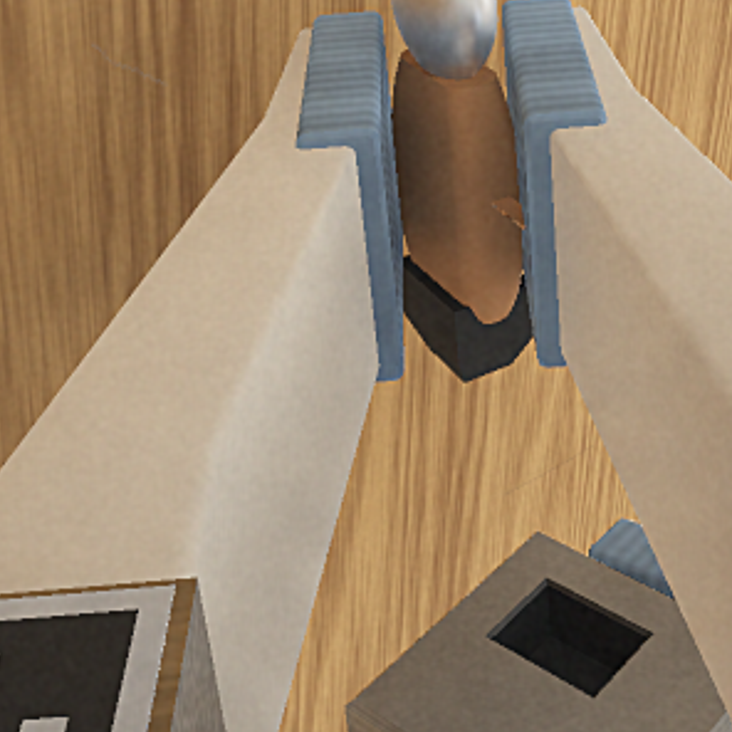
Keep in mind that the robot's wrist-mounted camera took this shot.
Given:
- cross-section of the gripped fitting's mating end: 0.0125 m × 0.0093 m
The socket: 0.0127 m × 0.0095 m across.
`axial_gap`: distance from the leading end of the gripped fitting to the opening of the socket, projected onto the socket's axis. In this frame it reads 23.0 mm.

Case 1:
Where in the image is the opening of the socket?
(568, 634)
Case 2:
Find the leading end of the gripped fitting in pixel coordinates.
(469, 356)
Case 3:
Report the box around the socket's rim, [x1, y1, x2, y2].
[491, 581, 647, 693]
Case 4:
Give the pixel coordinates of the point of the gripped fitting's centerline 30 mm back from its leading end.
(450, 98)
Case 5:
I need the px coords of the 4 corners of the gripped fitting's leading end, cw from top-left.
(429, 348), (474, 331), (511, 364), (464, 383)
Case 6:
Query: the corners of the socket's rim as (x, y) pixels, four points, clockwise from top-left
(491, 635), (547, 581), (647, 634), (592, 693)
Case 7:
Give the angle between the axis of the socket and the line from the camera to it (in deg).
46 degrees
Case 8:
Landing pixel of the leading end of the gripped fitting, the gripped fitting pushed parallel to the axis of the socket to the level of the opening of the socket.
(484, 528)
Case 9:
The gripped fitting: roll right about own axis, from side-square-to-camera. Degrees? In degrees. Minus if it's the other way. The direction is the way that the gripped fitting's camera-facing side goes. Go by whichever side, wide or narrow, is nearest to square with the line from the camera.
28
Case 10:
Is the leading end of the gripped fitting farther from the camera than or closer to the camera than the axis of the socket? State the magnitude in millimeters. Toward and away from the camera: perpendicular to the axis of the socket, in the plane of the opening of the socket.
Farther, 16.6 mm
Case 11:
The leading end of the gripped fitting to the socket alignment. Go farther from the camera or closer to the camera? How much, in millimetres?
Closer, 16.6 mm
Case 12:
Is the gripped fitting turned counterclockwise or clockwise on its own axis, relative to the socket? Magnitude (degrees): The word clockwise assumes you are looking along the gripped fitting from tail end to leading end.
Clockwise, 20 degrees
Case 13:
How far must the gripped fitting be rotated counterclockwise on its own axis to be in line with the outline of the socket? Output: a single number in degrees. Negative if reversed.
20
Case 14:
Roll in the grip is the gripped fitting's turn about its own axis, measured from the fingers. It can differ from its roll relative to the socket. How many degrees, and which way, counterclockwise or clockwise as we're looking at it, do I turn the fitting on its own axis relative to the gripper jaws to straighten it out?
28 degrees clockwise
